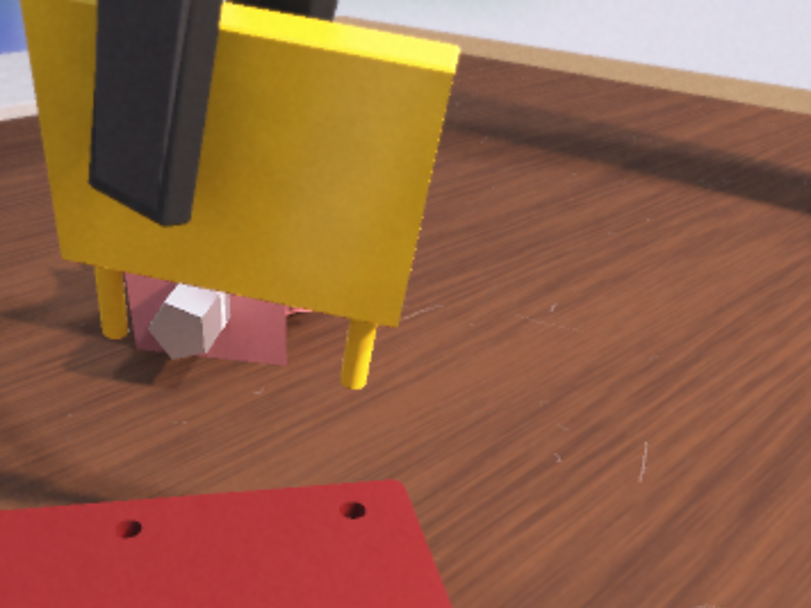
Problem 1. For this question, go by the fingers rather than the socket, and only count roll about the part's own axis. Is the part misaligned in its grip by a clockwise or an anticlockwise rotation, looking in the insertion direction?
Anticlockwise
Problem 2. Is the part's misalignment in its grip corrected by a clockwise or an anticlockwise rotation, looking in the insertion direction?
Clockwise
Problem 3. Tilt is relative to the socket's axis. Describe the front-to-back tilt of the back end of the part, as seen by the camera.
Leaning toward the camera
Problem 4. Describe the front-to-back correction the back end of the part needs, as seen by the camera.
Leaning away from the camera
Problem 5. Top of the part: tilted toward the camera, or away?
Toward
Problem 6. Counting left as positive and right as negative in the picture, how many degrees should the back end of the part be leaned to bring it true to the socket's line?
4°
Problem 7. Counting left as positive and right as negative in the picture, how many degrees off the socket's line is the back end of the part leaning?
-4°
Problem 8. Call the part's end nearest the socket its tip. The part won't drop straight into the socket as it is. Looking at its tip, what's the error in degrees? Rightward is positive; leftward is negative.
-4°
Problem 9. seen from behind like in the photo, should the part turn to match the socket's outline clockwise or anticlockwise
anticlockwise
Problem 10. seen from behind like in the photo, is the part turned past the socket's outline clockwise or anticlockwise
clockwise
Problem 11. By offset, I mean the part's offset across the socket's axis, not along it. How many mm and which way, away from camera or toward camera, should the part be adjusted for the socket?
9.9 mm toward the camera.
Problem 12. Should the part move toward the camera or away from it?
toward
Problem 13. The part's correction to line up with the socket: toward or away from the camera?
Toward
